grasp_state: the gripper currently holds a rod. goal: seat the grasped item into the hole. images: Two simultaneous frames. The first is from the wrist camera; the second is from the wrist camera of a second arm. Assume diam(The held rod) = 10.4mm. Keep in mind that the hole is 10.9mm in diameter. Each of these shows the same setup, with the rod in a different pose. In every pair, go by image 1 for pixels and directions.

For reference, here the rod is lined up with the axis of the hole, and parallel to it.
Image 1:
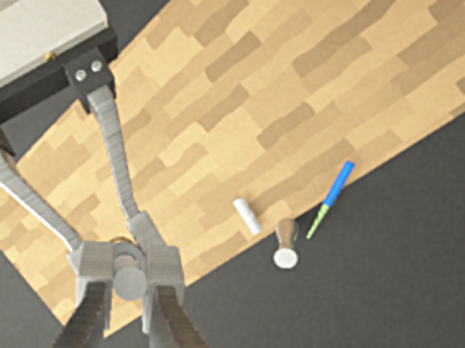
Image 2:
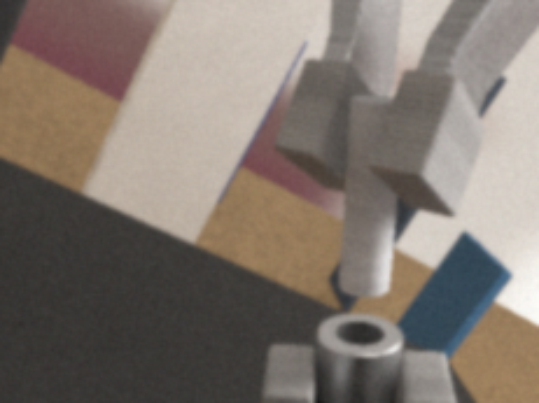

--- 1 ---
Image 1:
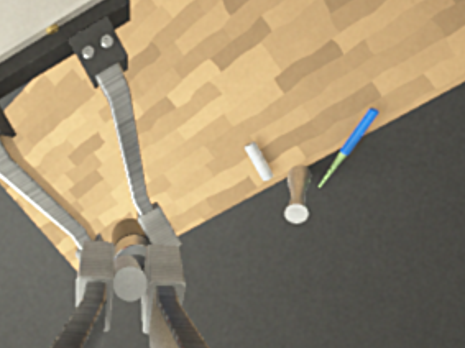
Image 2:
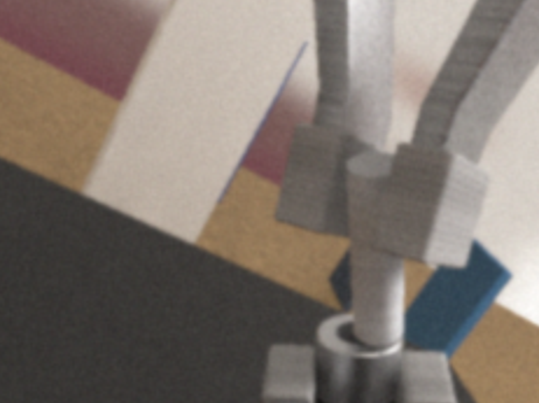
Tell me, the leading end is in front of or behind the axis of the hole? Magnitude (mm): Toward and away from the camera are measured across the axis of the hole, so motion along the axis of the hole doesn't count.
in front, 1 mm
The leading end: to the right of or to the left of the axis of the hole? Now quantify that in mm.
left, 4 mm
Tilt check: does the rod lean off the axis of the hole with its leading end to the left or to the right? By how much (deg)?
left, 2°

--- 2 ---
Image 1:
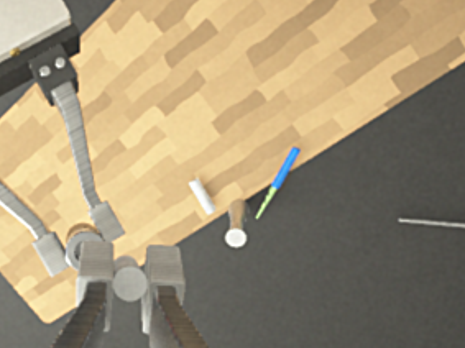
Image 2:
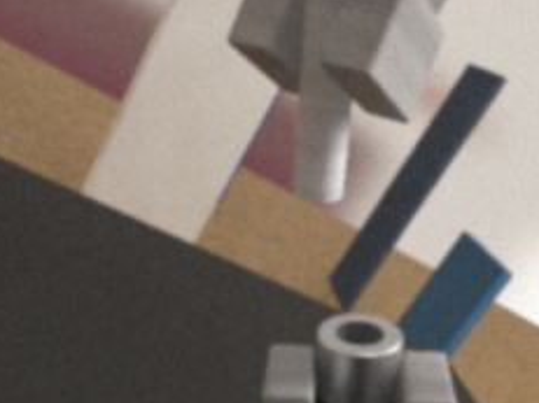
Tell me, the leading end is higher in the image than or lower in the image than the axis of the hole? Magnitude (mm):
lower, 2 mm
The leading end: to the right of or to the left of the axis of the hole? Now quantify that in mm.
right, 14 mm
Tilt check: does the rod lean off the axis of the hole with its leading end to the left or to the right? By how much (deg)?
right, 5°

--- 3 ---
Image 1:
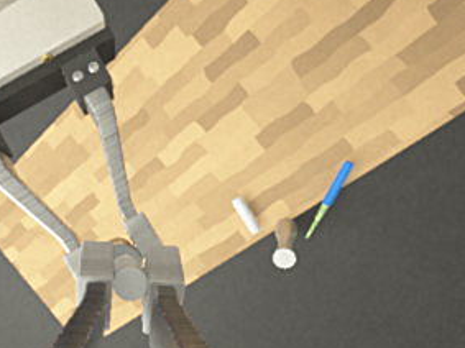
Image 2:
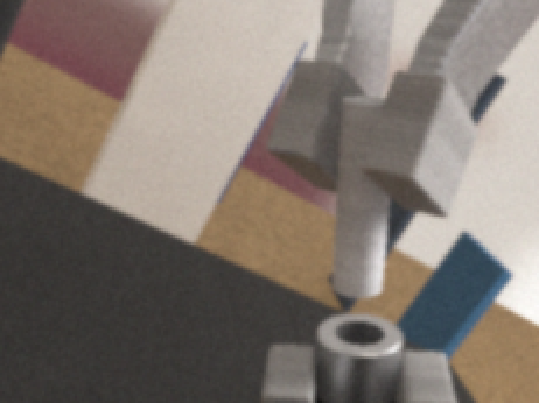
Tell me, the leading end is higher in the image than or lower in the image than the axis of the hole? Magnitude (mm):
higher, 1 mm
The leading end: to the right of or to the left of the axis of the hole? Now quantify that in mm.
right, 1 mm
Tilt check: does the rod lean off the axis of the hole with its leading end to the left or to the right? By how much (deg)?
0°

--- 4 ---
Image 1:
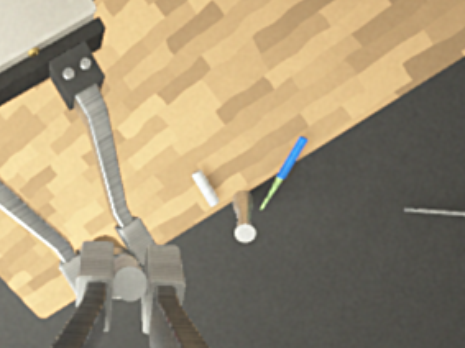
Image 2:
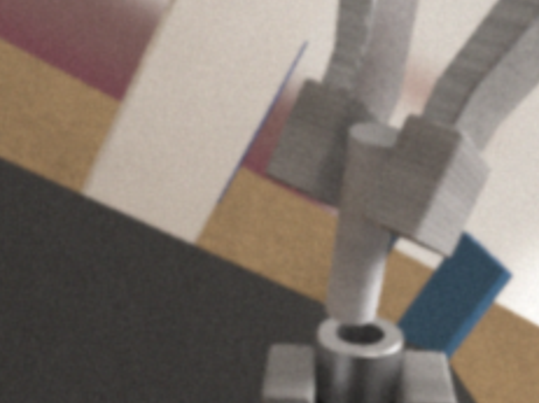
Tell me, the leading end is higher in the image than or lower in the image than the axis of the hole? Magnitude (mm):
higher, 5 mm
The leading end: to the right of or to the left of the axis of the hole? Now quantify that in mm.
0 mm
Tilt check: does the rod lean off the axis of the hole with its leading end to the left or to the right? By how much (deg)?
right, 8°
